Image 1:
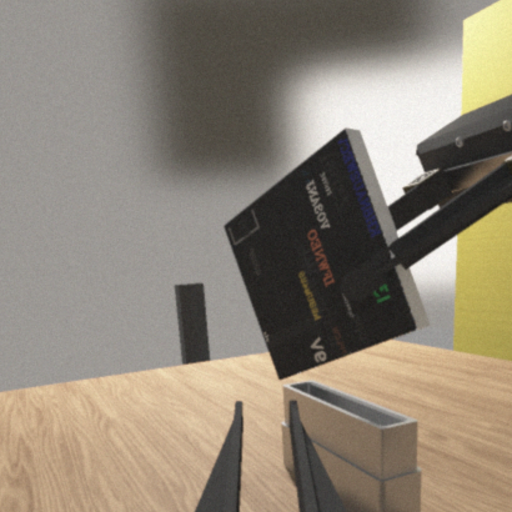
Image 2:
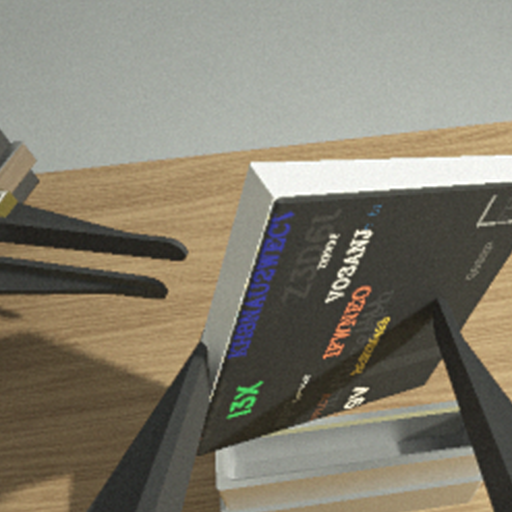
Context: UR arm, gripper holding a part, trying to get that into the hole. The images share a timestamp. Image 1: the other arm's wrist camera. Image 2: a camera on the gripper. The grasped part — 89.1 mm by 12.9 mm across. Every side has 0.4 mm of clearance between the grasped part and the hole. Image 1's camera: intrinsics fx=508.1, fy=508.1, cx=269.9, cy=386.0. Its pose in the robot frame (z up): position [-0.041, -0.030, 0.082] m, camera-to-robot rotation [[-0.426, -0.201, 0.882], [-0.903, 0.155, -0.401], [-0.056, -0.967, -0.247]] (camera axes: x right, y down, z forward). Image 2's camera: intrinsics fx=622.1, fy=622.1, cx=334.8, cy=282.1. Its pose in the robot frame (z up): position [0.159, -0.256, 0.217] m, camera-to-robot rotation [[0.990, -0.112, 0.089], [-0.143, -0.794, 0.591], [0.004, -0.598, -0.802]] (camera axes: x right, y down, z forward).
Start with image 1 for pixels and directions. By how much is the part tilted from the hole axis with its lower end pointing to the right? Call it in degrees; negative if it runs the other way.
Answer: 18
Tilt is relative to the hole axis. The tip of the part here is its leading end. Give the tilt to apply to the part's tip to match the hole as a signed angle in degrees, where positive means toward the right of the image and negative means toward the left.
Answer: -18°
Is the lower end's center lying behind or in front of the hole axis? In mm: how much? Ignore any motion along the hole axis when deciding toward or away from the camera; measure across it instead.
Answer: 13.0 mm in front
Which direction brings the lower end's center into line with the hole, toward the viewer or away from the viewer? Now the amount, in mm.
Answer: 13.0 mm away
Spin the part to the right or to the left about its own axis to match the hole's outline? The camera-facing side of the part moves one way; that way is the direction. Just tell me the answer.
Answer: left
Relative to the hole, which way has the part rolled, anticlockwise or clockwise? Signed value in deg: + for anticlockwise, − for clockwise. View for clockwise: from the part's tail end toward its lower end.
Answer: 21
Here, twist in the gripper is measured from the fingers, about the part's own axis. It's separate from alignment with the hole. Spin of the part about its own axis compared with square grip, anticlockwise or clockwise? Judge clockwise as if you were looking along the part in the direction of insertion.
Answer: anticlockwise
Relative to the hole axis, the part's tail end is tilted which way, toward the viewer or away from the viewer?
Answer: away
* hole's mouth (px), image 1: [340, 400]
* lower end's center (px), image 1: [345, 356]
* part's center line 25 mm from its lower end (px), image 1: [328, 308]
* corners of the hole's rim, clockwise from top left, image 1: [290, 385], [309, 381], [407, 419], [382, 425]
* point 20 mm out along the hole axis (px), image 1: [339, 363]
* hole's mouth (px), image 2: [353, 441]
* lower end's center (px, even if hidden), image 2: [315, 402]
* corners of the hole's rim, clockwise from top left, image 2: [225, 440], [470, 407], [481, 443], [227, 478]
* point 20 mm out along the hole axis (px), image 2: [355, 418]
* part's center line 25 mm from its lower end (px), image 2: [339, 352]
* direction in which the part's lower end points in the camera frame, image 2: [-0.31, 0.72, 0.62]
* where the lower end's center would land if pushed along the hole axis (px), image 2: [316, 435]
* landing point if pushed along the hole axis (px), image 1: [347, 407]
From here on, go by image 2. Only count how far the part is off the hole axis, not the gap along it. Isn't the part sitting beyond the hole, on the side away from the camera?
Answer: Yes
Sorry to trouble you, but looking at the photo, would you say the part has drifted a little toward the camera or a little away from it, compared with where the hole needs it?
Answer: away
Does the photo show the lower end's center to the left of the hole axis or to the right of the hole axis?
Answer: left
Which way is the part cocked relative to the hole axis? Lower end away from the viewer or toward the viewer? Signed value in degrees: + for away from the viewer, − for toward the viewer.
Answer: -13
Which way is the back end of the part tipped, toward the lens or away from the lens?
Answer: Away from the lens
